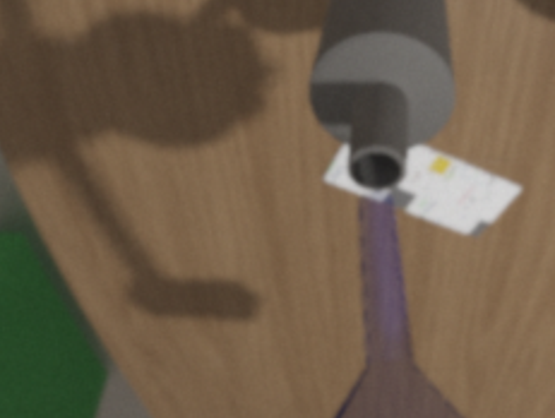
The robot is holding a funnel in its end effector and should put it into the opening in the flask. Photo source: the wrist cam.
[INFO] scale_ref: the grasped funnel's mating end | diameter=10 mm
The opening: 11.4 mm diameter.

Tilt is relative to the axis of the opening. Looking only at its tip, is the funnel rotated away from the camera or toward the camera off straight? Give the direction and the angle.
Toward the camera, 21°

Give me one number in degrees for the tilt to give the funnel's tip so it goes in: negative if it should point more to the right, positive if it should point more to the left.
-7°

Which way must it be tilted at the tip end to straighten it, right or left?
right

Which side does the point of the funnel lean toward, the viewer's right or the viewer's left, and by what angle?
The viewer's left, 7°
